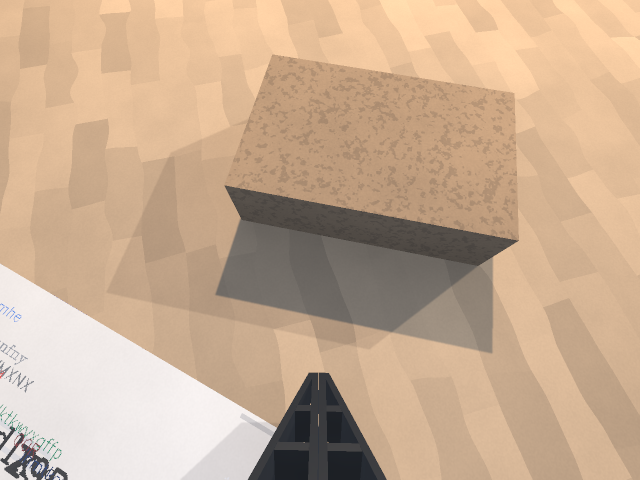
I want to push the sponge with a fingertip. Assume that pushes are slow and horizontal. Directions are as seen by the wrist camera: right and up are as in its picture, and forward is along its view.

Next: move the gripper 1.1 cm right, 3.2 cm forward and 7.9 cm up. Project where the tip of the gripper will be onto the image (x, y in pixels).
(344, 165)

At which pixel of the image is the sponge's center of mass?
(373, 158)

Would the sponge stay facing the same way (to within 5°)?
No.

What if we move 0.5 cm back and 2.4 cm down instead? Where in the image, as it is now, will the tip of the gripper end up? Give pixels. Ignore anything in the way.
(318, 468)

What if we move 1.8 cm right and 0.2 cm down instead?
(373, 390)

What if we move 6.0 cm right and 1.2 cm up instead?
(501, 345)
